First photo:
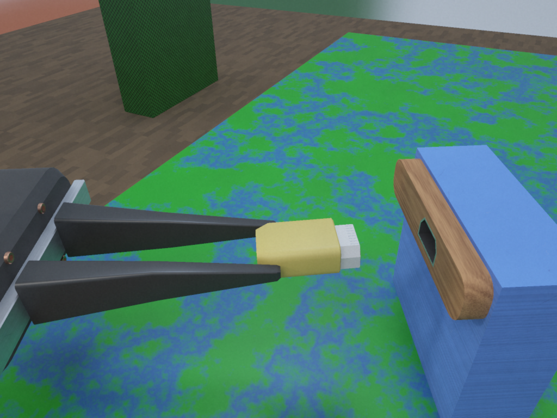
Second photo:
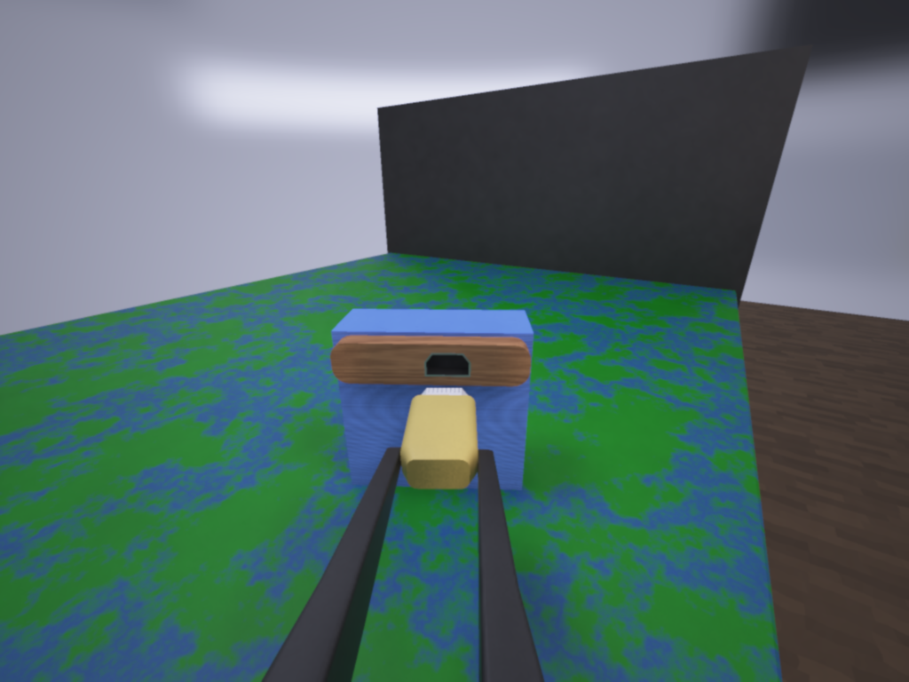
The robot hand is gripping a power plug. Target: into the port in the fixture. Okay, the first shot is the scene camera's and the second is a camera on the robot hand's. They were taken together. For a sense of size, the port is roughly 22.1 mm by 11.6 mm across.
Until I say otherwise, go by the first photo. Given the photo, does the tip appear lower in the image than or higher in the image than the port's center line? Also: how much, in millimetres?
0 mm
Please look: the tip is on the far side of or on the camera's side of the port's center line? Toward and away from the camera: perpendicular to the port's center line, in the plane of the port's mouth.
camera's side
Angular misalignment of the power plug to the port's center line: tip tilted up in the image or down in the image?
up
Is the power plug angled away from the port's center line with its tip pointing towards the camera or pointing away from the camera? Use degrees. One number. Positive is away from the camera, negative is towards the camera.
0
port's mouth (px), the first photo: (427, 239)
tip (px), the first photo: (355, 243)
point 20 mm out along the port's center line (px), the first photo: (385, 240)
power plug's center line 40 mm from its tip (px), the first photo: (269, 250)
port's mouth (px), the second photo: (447, 365)
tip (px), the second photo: (444, 398)
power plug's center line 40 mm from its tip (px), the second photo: (439, 461)
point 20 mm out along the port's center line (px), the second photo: (444, 383)
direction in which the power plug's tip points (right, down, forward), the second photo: [0.02, -0.40, 0.92]
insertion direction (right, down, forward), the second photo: [0.05, -0.38, 0.92]
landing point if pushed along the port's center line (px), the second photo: (449, 364)
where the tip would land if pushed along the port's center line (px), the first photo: (428, 239)
